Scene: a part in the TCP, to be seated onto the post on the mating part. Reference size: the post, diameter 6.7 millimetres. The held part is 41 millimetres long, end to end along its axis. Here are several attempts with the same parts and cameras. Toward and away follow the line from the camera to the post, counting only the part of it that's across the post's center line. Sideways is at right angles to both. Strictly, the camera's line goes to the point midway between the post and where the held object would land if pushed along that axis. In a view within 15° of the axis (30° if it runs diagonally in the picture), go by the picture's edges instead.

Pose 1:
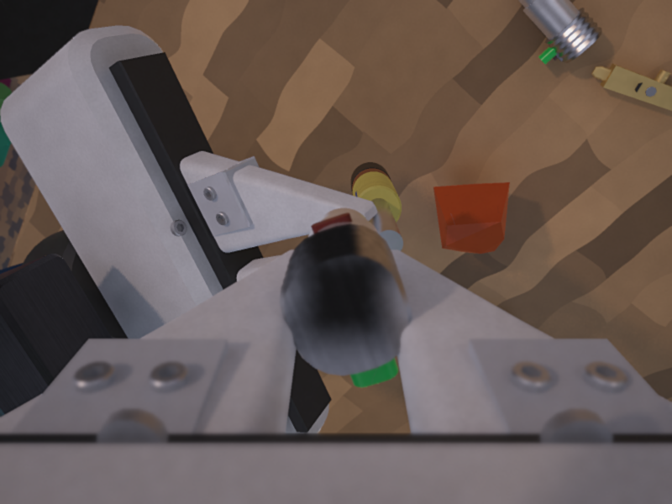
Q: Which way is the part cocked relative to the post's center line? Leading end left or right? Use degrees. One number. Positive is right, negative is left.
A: 0
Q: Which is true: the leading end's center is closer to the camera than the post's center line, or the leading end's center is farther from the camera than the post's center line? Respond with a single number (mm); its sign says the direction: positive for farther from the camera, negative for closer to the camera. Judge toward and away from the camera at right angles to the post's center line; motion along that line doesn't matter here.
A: -5
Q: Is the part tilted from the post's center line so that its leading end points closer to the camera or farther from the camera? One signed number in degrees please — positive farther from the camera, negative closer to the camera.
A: +2
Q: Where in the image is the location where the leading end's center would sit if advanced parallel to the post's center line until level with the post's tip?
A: x=343, y=229

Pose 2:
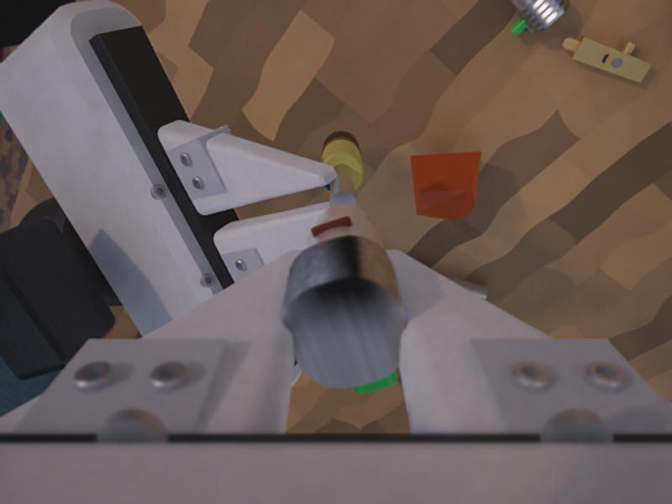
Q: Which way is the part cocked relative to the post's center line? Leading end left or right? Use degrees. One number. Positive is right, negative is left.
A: 0
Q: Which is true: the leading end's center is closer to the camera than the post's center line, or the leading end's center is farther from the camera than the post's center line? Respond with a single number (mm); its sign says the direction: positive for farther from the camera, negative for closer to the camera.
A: 0
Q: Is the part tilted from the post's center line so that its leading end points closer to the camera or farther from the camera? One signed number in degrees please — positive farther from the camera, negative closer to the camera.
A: 0
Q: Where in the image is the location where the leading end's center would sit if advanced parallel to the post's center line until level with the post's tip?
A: x=342, y=203

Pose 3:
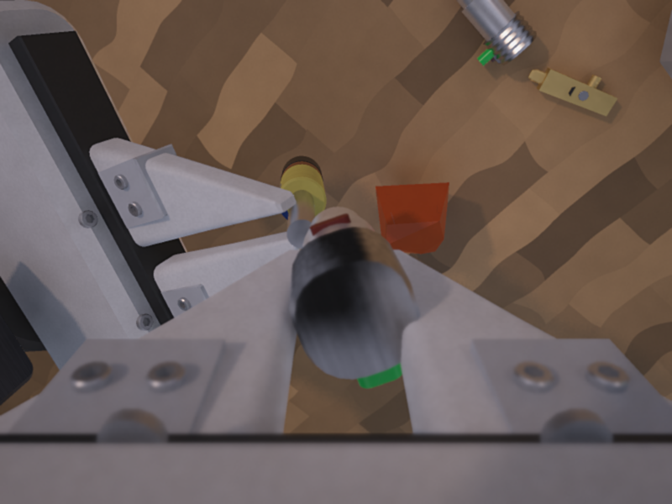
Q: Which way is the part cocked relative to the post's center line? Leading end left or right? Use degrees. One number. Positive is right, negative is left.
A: 0
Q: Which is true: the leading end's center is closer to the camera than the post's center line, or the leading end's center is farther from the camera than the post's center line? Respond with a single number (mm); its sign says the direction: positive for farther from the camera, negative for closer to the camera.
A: +1
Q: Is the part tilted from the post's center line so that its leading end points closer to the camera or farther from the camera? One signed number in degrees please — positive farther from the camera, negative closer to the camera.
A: 0
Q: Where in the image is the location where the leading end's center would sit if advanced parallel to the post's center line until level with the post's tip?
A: x=337, y=233

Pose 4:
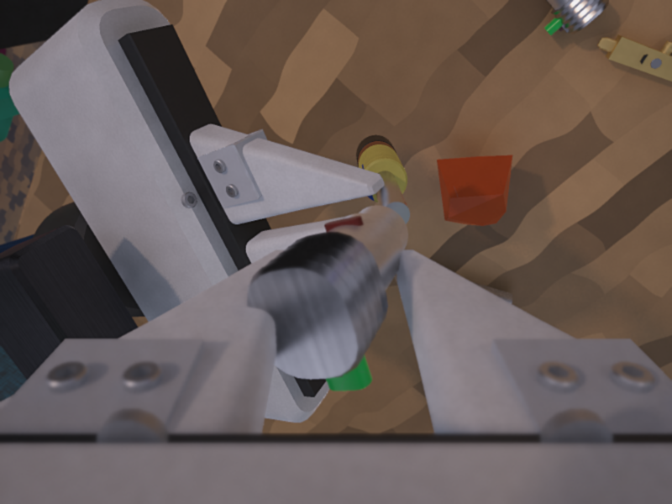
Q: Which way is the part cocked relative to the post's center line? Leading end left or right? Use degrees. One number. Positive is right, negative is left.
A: +20
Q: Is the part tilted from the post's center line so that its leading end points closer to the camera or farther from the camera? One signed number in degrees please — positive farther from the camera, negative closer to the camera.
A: +7
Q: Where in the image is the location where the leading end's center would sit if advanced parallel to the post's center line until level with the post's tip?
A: x=376, y=216

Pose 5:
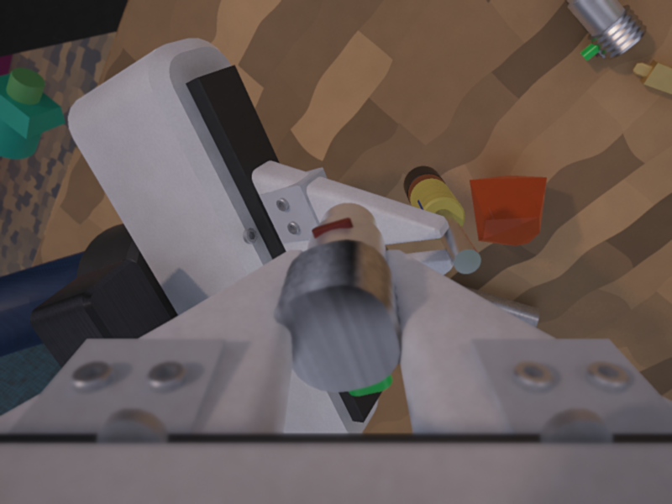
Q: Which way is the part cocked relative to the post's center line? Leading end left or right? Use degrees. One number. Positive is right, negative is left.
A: +3
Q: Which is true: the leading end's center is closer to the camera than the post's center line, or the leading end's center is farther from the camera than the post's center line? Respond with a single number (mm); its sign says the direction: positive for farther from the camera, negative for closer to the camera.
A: -22
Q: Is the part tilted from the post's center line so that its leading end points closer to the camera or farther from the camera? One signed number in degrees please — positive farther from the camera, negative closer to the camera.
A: 0
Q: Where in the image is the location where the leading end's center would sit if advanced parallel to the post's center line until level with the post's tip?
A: x=347, y=214

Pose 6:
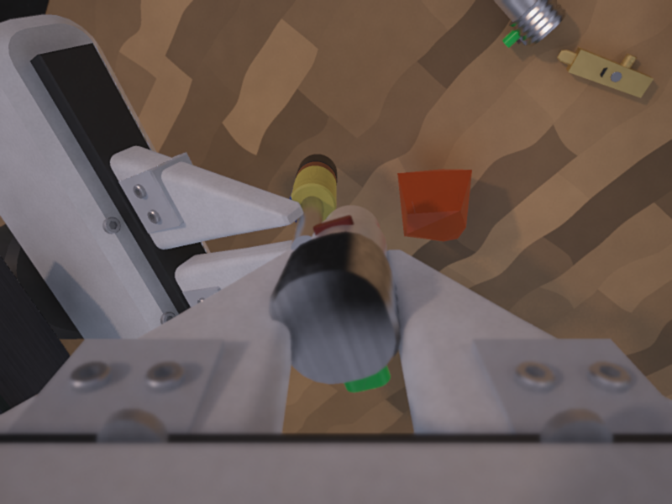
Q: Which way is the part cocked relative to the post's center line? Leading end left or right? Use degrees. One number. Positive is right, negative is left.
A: +5
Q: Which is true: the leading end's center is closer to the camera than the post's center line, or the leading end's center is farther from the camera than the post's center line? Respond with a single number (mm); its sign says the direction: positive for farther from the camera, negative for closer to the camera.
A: -5
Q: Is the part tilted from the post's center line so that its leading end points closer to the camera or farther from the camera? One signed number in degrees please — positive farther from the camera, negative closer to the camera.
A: +1
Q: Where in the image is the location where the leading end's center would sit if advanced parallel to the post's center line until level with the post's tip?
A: x=351, y=229

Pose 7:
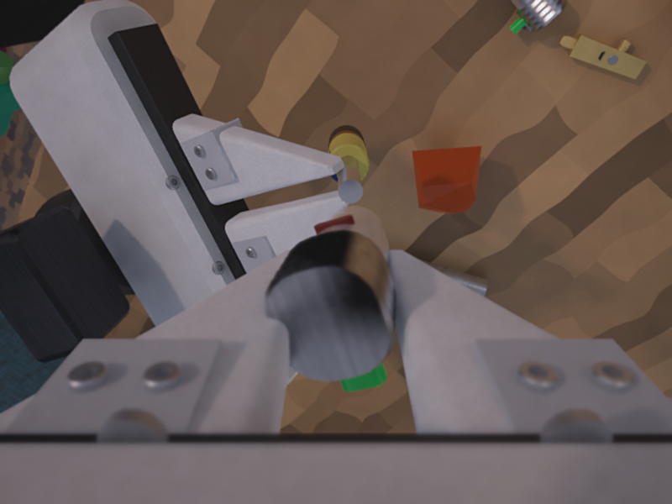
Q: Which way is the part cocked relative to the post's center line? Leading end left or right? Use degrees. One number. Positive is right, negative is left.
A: +7
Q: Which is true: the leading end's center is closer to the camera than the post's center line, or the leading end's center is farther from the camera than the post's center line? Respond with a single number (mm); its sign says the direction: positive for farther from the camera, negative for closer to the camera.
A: +1
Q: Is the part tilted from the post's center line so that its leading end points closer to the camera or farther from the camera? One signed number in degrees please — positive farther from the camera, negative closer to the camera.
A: +3
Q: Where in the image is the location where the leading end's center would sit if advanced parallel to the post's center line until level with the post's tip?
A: x=352, y=196

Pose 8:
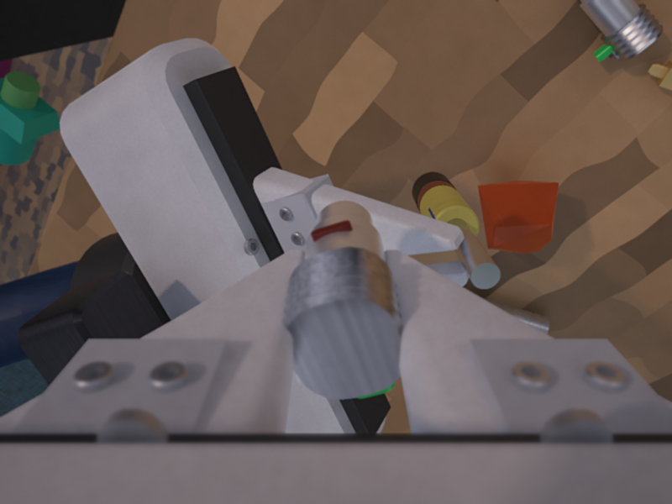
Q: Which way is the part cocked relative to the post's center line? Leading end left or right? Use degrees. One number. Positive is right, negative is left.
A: +2
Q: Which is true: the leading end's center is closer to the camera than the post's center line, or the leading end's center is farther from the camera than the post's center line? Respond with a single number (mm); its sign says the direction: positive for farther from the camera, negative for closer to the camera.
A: -24
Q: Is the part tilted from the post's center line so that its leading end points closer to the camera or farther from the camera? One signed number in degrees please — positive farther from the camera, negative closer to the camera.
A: -5
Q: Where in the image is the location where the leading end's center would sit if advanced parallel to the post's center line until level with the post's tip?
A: x=344, y=225
